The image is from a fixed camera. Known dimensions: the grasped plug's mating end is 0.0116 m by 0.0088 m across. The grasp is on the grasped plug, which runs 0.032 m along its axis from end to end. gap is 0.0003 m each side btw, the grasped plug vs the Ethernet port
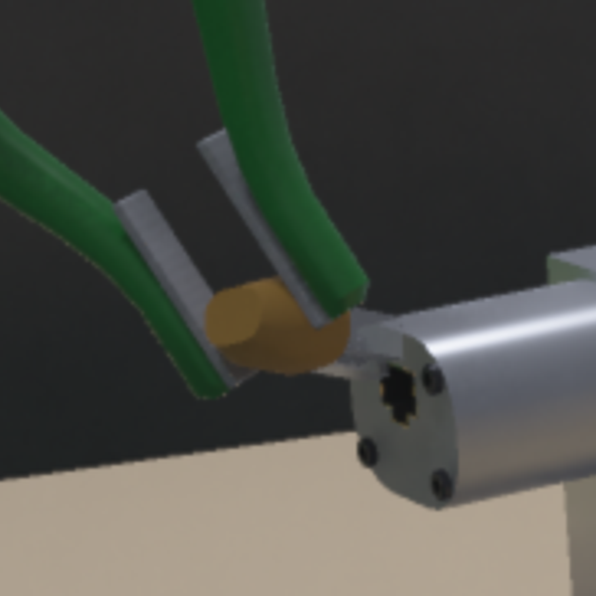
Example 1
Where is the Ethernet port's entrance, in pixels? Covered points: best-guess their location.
(397, 388)

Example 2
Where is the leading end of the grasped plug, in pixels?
(376, 344)

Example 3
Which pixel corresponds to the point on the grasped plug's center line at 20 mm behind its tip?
(288, 327)

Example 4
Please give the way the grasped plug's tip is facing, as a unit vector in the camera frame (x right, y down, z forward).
[0.65, 0.04, 0.76]

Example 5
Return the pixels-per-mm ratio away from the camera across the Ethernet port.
2.7

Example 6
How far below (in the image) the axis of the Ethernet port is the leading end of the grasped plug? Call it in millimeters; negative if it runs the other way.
-7

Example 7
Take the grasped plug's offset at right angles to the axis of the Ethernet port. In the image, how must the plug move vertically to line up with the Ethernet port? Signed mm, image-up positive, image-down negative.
-7 mm

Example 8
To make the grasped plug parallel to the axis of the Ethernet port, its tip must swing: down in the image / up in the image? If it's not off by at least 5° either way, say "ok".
up

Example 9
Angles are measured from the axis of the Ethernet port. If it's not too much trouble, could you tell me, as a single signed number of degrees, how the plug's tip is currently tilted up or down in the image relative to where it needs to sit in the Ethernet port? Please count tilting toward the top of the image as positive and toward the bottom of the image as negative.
-15.1°

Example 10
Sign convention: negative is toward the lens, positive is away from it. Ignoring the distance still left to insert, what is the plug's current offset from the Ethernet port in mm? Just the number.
-7

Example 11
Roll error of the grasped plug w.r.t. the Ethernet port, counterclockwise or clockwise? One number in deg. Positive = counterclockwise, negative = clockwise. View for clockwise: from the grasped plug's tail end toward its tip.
20.0

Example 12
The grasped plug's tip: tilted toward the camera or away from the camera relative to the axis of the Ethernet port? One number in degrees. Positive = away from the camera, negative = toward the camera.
24.0

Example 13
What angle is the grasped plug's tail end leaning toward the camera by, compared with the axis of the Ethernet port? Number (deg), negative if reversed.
24.0

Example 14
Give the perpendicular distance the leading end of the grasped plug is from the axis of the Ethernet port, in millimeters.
10
